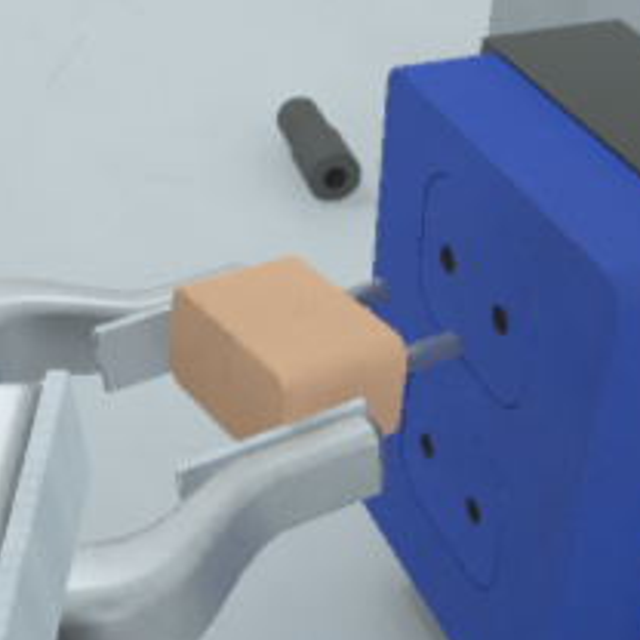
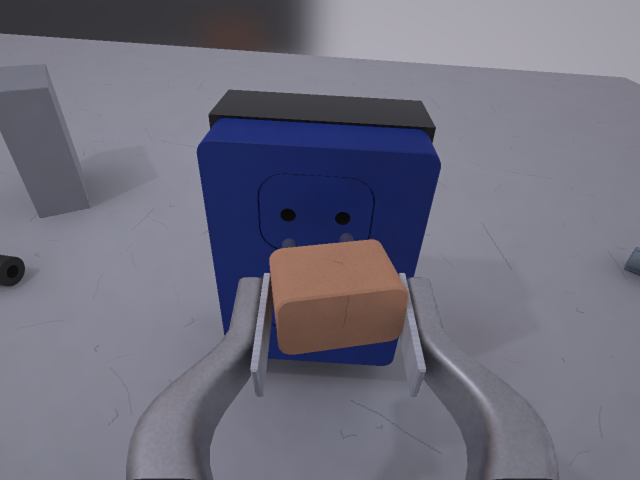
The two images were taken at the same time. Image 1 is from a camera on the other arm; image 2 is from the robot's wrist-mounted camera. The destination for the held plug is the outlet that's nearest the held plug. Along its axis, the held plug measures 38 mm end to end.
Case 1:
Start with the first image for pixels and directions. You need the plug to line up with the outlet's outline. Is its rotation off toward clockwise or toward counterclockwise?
It's off toward counterclockwise.
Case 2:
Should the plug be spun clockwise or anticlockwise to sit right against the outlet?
clockwise
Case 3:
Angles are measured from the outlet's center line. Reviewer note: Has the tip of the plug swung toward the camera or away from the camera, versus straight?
The tip has swung 12° away from the camera.
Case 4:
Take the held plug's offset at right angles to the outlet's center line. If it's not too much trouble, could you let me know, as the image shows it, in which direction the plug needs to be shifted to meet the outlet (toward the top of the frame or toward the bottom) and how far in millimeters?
Toward the top of the frame, 2.4 mm
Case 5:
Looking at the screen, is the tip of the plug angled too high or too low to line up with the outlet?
Too high
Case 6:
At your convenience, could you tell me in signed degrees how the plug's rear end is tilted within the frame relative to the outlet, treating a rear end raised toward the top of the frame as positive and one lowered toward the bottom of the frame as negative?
-5°
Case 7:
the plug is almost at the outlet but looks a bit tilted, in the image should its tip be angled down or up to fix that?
its tip should be angled down.
